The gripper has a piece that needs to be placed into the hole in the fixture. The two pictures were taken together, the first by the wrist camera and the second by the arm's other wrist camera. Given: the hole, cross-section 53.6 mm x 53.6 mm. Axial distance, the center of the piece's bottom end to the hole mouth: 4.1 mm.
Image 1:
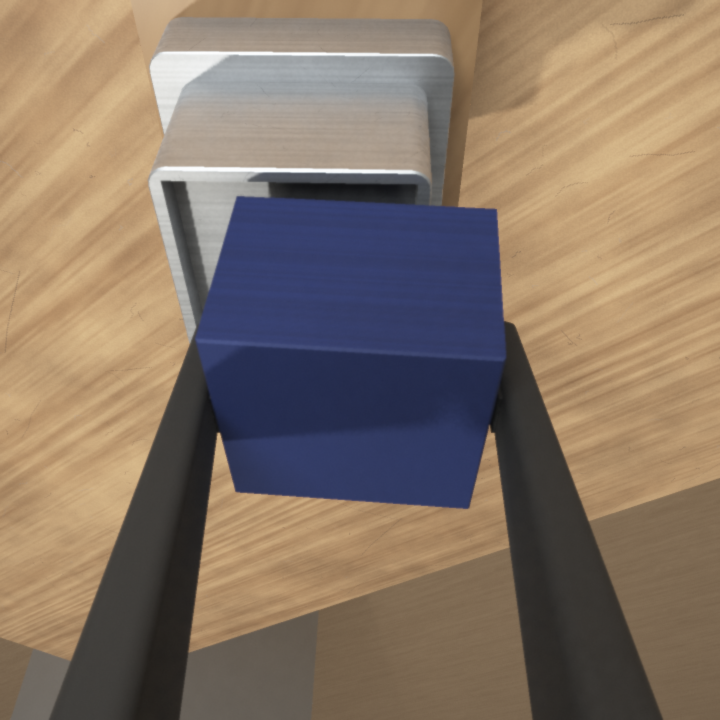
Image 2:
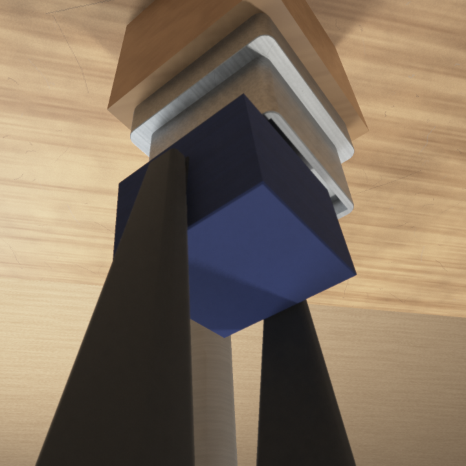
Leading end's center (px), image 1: (364, 292)
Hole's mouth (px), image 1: (297, 278)
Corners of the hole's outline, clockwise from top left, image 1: (160, 180), (418, 184), (406, 357), (202, 353)
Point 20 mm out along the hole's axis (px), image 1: (289, 341)
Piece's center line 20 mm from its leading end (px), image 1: (358, 359)
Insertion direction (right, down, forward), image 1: [0.03, -0.75, 0.66]
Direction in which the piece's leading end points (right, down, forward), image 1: [0.08, -0.77, 0.63]
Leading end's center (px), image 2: (226, 185)
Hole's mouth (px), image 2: (252, 202)
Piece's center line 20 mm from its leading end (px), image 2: (232, 227)
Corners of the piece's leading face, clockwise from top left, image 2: (118, 182), (243, 92), (327, 189), (215, 253)
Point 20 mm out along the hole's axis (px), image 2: (256, 242)
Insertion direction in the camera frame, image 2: [-0.04, -0.74, 0.67]
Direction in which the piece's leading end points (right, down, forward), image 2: [-0.10, -0.74, 0.66]
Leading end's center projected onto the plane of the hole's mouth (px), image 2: (226, 178)
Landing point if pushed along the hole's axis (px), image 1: (365, 280)
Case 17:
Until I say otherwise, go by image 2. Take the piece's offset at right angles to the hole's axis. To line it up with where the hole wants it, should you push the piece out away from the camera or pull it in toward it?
Push out
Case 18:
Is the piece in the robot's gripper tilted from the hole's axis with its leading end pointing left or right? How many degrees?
3.3° left
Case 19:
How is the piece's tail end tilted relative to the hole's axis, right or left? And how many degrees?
3.3° right
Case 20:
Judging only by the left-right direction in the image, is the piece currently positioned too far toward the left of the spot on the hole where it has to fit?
Yes
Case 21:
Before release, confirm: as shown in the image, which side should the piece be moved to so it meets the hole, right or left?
Right
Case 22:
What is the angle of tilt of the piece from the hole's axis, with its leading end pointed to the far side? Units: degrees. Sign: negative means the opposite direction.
-1.1
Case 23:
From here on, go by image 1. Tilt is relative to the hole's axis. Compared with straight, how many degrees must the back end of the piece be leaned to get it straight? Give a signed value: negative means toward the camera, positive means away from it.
-2.4°
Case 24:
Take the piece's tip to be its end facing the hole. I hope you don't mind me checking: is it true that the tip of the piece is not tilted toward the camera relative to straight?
No
